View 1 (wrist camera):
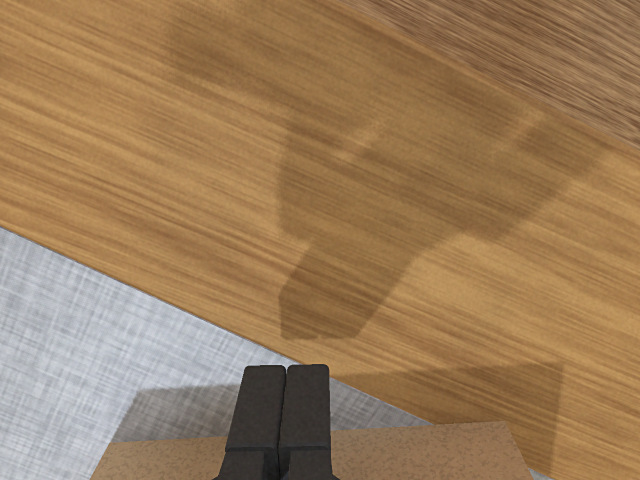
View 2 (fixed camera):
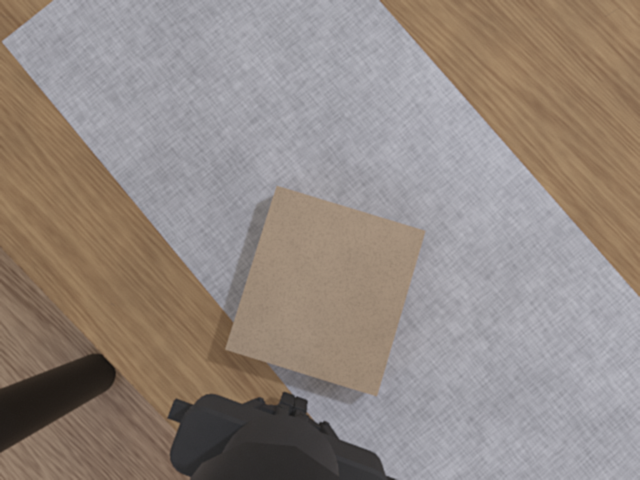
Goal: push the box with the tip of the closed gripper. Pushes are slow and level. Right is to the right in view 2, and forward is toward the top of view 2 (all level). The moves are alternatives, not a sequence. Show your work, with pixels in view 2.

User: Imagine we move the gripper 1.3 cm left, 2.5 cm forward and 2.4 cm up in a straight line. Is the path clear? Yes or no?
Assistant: Path of the gripper's tip: (292, 404) to (271, 377)
Height above the table: 1.4 cm to 3.8 cm
Nothing is in the way.
Answer: Yes

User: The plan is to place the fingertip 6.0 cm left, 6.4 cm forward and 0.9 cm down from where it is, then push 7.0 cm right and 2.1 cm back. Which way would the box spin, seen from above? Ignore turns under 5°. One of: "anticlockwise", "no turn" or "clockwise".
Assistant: Center of mass: (325, 288)
Path: (213, 314) to (306, 343)
Looking along the push, its line passes 4.4 cm right of the center of mass.
Pushing on the right turns it counterclockwise.
Answer: anticlockwise
